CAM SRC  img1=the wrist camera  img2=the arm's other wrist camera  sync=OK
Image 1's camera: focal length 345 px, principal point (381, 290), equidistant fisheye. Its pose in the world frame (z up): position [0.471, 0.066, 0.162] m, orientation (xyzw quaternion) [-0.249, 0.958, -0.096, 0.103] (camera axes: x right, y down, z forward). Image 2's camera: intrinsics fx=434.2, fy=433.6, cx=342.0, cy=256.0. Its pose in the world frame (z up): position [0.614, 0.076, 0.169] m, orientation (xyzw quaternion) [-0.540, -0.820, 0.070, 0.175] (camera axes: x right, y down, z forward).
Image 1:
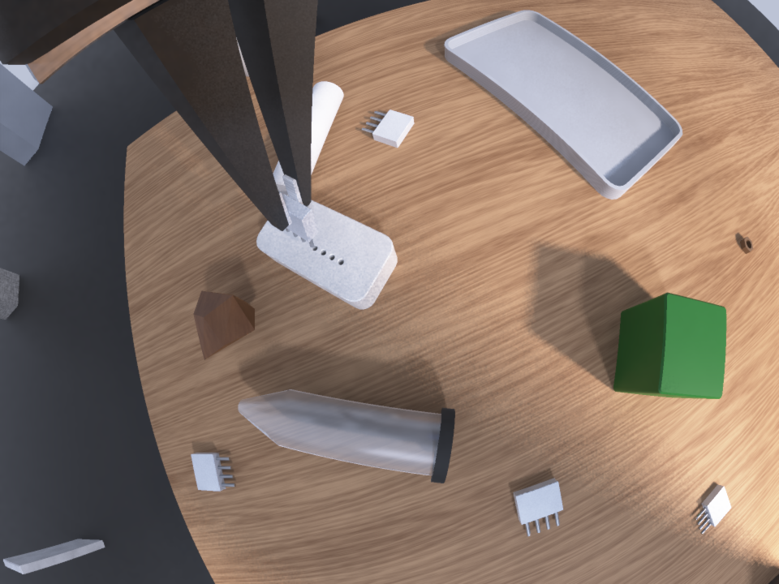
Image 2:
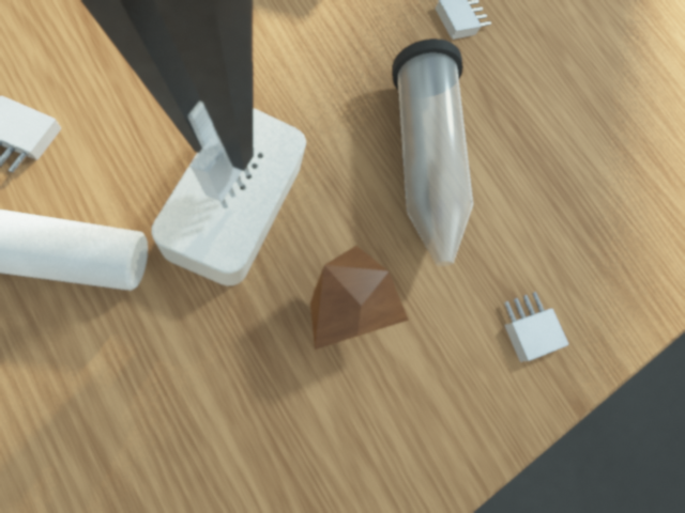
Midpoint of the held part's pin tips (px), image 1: (299, 237)
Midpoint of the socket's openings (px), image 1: (327, 254)
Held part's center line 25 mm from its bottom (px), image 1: (287, 203)
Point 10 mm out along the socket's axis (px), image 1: (320, 247)
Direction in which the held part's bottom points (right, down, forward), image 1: [0.00, 0.42, 0.91]
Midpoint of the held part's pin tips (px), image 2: (236, 189)
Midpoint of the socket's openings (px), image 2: (251, 171)
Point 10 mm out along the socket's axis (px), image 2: (251, 157)
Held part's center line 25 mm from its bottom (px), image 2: (218, 143)
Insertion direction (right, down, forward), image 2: [-0.21, 0.30, 0.93]
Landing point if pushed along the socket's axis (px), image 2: (236, 198)
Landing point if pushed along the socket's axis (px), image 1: (305, 243)
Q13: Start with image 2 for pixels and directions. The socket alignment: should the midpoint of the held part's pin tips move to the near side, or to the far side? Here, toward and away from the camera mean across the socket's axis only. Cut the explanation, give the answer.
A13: Far side
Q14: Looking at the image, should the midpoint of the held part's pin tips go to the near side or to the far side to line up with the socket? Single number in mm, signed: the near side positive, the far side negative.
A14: -11.8
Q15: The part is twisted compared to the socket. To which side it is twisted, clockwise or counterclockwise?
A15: Clockwise
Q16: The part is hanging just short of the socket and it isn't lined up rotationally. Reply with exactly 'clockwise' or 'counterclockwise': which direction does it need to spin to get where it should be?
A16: counterclockwise
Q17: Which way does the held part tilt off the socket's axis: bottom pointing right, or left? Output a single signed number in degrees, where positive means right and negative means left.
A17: 11.7
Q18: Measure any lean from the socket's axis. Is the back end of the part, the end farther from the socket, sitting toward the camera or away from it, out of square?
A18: Away from it
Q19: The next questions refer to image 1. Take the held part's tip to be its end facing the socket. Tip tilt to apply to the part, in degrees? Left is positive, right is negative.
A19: -8.4°
